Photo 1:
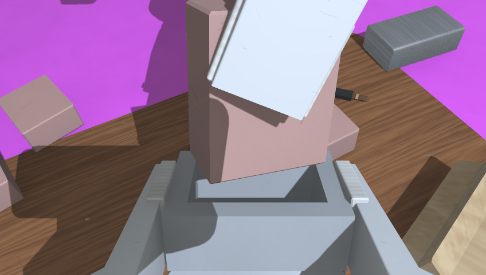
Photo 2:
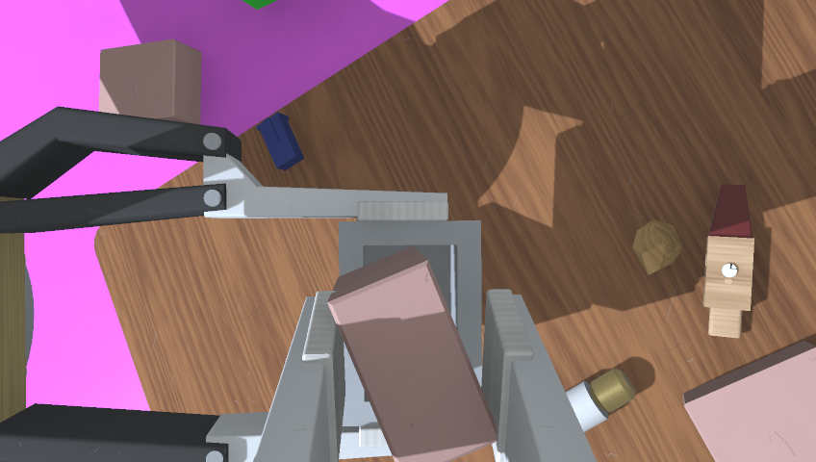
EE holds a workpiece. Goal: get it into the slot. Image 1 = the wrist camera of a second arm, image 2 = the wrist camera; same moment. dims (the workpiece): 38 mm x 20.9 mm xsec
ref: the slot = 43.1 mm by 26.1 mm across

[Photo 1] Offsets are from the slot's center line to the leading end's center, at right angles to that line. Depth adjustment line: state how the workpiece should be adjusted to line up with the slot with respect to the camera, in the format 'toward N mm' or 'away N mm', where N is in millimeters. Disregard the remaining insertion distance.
away 2 mm
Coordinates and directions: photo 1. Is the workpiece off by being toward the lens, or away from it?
Toward the lens, 2 mm.
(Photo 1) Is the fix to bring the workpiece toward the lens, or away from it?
Away from the lens, 2 mm.
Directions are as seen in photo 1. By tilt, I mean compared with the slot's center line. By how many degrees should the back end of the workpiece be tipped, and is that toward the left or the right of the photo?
2°, toward the left.
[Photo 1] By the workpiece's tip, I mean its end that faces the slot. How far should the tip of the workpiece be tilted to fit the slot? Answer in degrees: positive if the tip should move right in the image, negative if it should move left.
+2°
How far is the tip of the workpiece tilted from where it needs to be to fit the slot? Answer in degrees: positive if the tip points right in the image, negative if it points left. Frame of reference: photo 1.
-2°
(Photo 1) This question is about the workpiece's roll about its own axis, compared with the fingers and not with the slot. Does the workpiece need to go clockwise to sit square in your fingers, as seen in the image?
Yes
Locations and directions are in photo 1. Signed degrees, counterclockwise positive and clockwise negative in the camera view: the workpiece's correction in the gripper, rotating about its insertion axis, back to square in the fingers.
-22°
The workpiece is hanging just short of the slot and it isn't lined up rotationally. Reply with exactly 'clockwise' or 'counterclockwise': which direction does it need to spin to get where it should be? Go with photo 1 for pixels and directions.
clockwise
